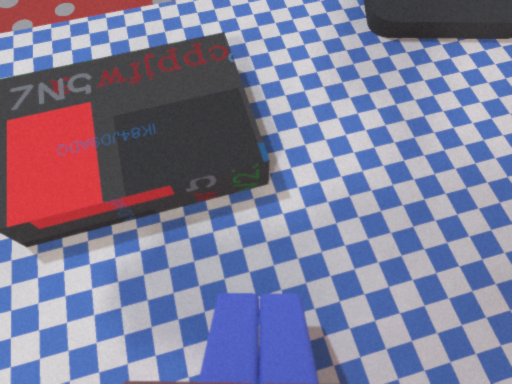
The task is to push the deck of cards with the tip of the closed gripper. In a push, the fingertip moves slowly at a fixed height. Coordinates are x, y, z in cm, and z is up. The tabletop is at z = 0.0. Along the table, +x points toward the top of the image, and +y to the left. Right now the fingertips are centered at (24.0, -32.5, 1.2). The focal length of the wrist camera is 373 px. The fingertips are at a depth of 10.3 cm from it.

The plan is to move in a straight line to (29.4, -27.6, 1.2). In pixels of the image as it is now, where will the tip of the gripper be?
(113, 158)

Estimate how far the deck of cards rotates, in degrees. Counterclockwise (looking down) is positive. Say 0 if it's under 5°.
-17

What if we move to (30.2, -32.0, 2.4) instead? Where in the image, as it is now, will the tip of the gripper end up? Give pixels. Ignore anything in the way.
(243, 113)
